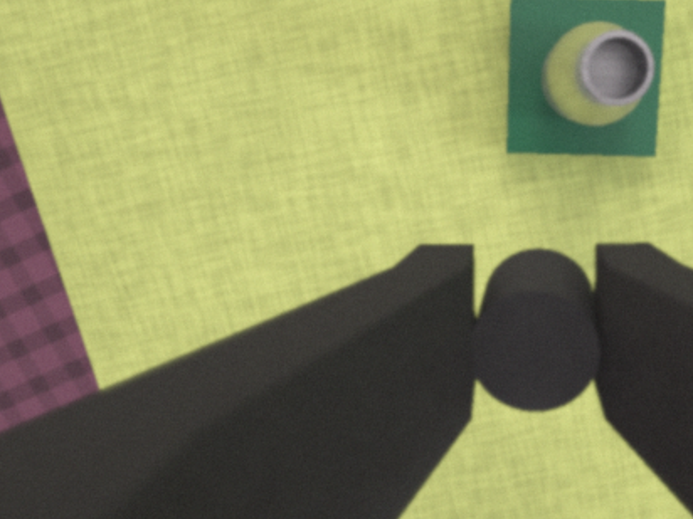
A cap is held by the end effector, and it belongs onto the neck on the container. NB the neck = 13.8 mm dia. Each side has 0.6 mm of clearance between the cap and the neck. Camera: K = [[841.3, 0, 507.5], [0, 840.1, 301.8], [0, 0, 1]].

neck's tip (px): (618, 68)
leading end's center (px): (538, 301)
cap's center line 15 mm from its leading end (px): (536, 331)
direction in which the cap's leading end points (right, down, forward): [0.06, -0.32, 0.94]
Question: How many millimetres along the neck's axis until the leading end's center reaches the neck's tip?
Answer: Unclear when looking along the axis: about 13 to 31 mm. A look from the side would settle it.
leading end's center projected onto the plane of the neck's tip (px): (534, 276)
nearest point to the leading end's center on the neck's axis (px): (634, 63)
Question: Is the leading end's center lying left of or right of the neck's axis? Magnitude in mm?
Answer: 15.3 mm left
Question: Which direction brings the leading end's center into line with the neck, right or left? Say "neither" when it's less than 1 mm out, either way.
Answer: right
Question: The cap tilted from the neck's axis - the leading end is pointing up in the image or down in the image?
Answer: up
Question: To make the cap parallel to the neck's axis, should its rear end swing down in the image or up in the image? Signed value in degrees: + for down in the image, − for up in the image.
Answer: -5
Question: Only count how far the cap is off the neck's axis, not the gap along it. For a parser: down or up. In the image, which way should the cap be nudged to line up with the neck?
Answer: up
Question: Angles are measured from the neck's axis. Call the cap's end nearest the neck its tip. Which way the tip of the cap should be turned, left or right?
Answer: It should be turned to the left.
